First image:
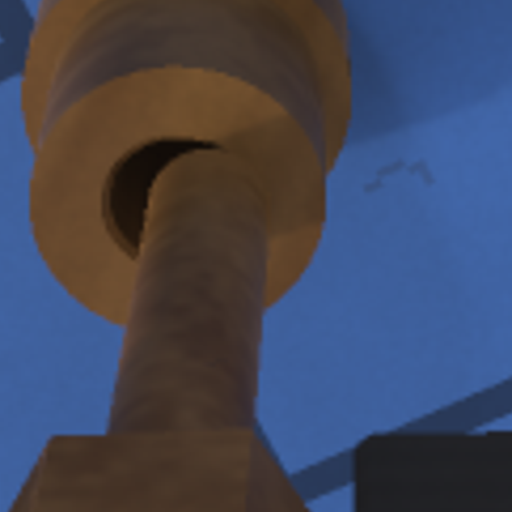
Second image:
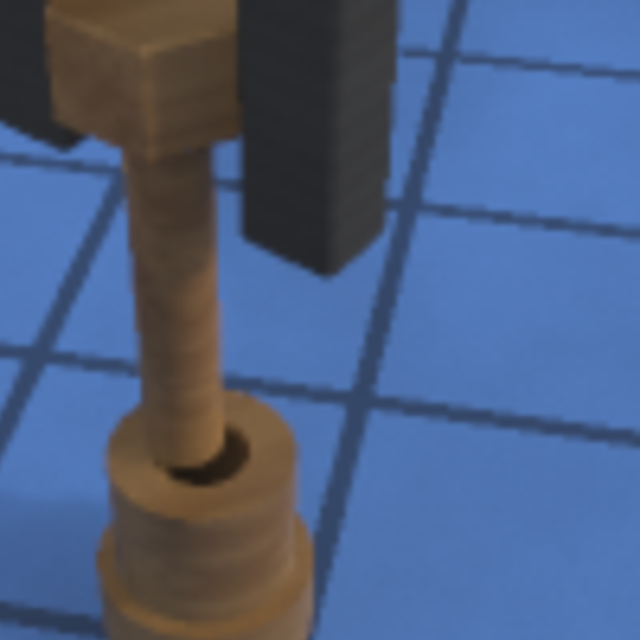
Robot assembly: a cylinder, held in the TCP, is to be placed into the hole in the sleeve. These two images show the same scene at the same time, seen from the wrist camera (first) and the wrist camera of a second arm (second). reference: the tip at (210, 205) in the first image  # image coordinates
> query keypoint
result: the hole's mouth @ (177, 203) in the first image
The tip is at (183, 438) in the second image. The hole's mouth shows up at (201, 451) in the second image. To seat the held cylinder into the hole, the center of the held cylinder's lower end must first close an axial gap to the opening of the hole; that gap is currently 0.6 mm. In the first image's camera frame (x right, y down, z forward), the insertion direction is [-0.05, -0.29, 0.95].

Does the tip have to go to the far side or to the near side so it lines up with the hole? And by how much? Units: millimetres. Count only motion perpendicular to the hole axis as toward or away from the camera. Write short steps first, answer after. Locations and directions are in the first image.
The first image: tip at (210, 205), hole at (177, 203)
The second image: tip at (183, 438), hole at (201, 451)
Let g be the gap along the axis, d the offset away from the first image's camera, and s the offset to the right in the first image
s ≈ 2.1 mm
In the first image it looks 0.0 mm out along the axis: 0.47 g + 0.88 d - 0.01 s = 0.0
In the second image it looks 1.3 mm out along the axis: 0.72 g + 0.49 d + 0.5 s = 1.3
Solving: g = 0.5 mm, d = -0.3 mm
Answer: Far side, 0.3 mm
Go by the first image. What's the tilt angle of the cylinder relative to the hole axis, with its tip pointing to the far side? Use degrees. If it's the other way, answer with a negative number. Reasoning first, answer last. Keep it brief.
Tip at (210, 205)
30 mm back along its center line: (176, 464)
If it were straight, that would be at (192, 480)
The difference has a component of 15.5 px to the near side
At about 16.84 px/mm, that's 15.5 / 16.84 = 0.9 mm
Its back end leans asin(0.9 / 30) = 2° that way, so its tip points to the far side
Answer: 2
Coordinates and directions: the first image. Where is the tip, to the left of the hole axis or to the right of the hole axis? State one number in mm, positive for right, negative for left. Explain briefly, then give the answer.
Tip at (210, 205), hole at (177, 203)
Gap along the axis ≈ 0.6 mm
Pushed straight in, it lands at (210, 201)
Its miss has a component of 32.4 px right
Scale that way ≈ 15.69 px/mm
Offset = 32.4 / 15.69 = 2.1 mm
Answer: 2.1
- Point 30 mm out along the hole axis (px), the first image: (153, 477)
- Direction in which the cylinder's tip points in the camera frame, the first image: [-0.02, -0.26, 0.96]
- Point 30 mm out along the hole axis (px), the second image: (190, 201)
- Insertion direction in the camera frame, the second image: [0.01, 0.72, 0.70]
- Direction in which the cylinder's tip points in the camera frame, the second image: [0.01, 0.69, 0.73]
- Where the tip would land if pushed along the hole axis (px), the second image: (184, 443)
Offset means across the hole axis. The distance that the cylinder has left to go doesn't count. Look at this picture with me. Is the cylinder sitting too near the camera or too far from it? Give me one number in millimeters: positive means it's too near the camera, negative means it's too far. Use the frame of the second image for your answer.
-1.3 mm
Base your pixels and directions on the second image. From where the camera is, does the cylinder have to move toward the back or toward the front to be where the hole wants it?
front
